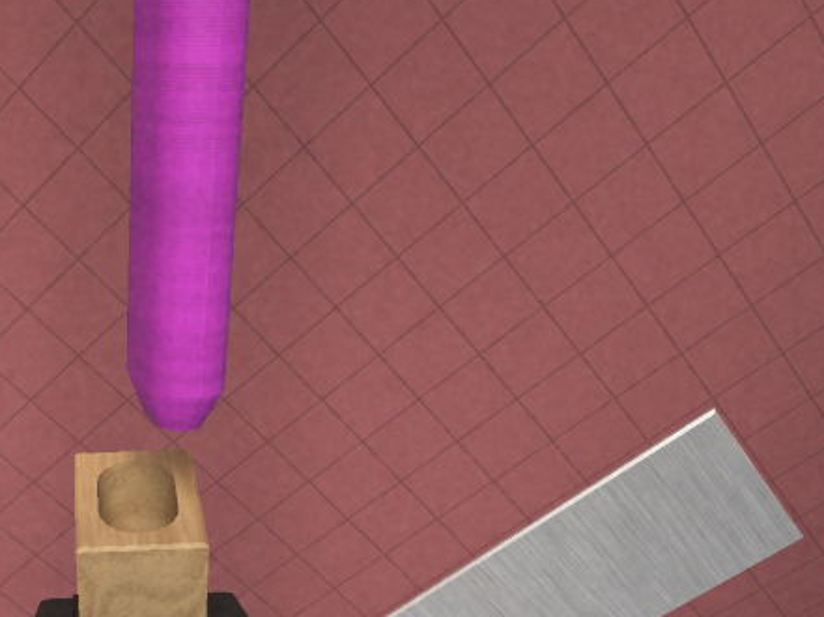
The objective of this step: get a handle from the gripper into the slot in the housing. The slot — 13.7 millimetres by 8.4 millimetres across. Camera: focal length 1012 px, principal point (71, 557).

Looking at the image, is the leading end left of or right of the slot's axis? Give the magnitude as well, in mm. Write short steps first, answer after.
Leading end at (172, 417), slot at (137, 495)
Gap along the axis ≈ 11.7 mm
Pushed straight in, it lands at (171, 517)
Its miss has a component of 34.2 px right
Scale that way ≈ 9.55 px/mm
Offset = 34.2 / 9.55 = 3.6 mm
Answer: 3.6 mm right
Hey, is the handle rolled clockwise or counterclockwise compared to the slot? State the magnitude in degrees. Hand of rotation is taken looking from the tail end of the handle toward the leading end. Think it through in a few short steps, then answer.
Across its leading end, its midline runs from (151, 420) to (193, 415)
Matched to the slot, that would run from (149, 418) to (195, 417)
So it's rolled about 16° counterclockwise
Answer: 16 deg counterclockwise
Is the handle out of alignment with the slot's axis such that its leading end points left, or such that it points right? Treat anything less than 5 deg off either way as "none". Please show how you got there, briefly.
Leading end at (172, 417)
30 mm back along its center line: (187, 72)
If it were straight, that would be at (177, 81)
The difference has a component of 11.2 px right
At about 12.52 px/mm, that's 11.2 / 12.52 = 0.9 mm
Its tail end leans asin(0.9 / 30) = 2° that way, so its leading end points left
Answer: none
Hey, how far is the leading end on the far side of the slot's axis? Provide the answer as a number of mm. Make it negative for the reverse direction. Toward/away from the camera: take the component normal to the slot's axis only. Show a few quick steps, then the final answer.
Leading end at (172, 417), slot at (137, 495)
Gap along the axis ≈ 11.7 mm
Pushed straight in, it lands at (171, 517)
Its miss has a component of 22.8 px towards the camera
Scale that way ≈ 5.42 px/mm
Offset = 22.8 / 5.42 = 4.2 mm
Answer: -4.2
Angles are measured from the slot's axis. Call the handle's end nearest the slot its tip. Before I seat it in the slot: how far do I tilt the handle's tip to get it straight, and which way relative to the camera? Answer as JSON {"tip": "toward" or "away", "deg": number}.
{"tip": "away", "deg": 10}
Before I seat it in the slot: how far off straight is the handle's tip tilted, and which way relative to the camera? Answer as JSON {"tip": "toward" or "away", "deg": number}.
{"tip": "toward", "deg": 10}
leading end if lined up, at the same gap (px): (135, 397)
